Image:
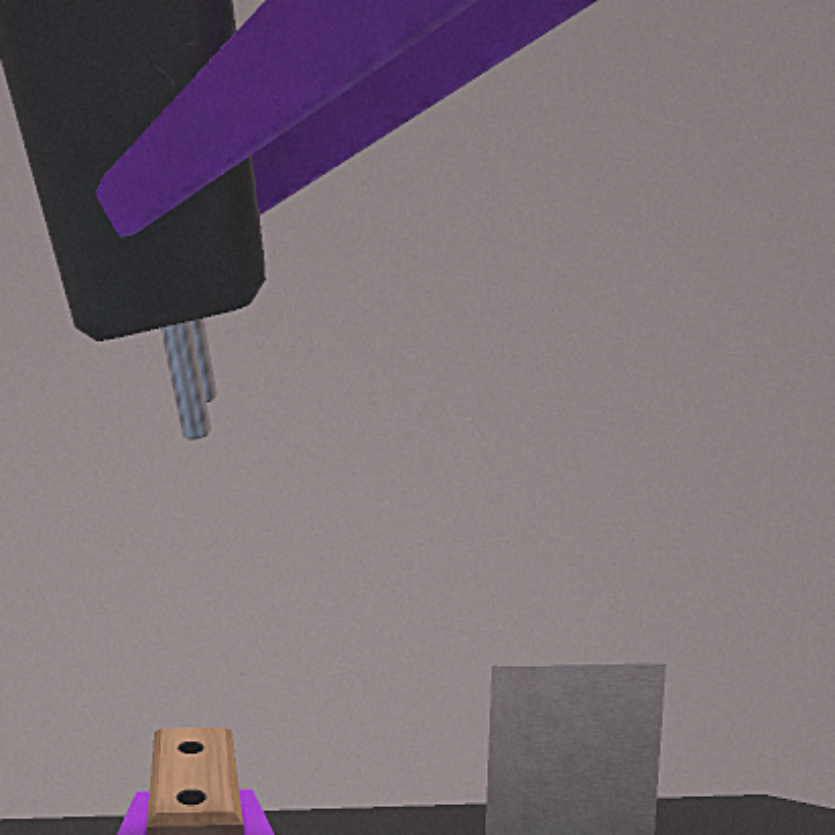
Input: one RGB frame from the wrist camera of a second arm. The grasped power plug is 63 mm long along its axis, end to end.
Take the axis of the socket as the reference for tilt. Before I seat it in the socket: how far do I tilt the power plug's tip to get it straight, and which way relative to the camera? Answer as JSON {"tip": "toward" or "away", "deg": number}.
{"tip": "toward", "deg": 11}

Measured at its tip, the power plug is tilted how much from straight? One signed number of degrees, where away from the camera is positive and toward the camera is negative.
+11°

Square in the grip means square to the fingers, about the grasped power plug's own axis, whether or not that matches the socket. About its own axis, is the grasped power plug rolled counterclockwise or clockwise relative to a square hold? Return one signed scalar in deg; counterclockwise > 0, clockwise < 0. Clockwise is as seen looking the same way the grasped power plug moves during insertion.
-1

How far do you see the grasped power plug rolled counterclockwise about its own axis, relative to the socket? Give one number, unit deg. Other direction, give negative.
-6

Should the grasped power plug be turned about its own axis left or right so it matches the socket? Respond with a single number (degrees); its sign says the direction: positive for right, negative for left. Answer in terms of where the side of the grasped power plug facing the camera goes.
6

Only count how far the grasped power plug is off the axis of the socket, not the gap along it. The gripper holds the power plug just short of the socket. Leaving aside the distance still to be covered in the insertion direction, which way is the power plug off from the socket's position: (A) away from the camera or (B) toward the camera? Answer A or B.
A

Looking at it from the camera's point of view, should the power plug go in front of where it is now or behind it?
front

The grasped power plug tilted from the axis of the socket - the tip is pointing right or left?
right

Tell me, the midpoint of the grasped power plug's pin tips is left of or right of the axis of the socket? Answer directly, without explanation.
right

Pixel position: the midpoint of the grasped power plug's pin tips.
(201, 417)

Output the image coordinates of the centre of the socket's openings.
(191, 770)

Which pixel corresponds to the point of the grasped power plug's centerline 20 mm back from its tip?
(172, 268)

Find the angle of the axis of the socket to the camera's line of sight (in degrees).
60

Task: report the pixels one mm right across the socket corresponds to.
5.2

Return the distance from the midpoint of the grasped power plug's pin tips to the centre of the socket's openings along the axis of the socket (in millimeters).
61.9

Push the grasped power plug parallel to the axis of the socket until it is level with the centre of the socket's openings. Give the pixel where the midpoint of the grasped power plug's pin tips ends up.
(205, 760)
